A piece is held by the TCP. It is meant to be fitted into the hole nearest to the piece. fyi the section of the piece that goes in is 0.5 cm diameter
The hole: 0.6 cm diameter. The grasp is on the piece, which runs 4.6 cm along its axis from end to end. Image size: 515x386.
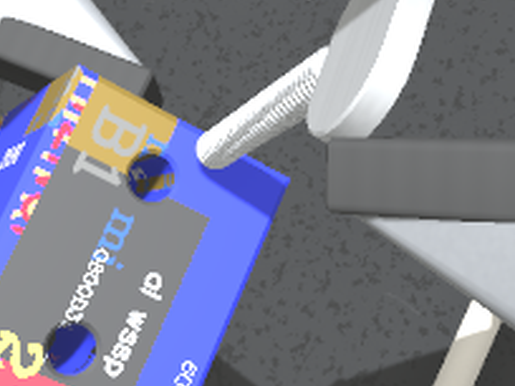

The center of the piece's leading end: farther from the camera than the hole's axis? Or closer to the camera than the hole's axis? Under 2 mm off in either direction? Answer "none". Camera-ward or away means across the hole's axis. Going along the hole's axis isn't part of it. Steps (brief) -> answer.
Tip at (213, 151), hole at (153, 177)
Gap along the axis ≈ 2.5 mm
Pushed straight in, it lands at (206, 152)
Its miss has a component of 57.6 px farther from the camera
Scale that way ≈ 7.61 px/mm
Offset = 57.6 / 7.61 = 7.6 mm
So: farther
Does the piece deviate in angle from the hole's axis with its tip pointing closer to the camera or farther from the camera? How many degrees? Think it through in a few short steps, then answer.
Tip at (213, 151)
30 mm back along its center line: (324, 77)
If it were straight, that would be at (322, 125)
The difference has a component of 14.1 px farther from the camera
At about 9.02 px/mm, that's 14.1 / 9.02 = 1.6 mm
Its rear end leans asin(1.6 / 30) = 3° that way, so its tip points closer to the camera
So: 3 degrees closer
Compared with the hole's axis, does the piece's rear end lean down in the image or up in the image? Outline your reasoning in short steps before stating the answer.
Tip at (213, 151)
30 mm back along its center line: (324, 77)
If it were straight, that would be at (322, 125)
The difference has a component of 46.5 px up in the image
At about 10.18 px/mm, that's 46.5 / 10.18 = 4.6 mm
Its rear end leans asin(4.6 / 30) = 9° that way, so its tip points down in the image
So: up
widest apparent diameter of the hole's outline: 48 px
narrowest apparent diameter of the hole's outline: 46 px
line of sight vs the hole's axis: 18 degrees
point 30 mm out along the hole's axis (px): (246, 158)
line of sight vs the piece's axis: 26 degrees
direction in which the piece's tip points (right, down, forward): [-0.42, 0.25, 0.87]
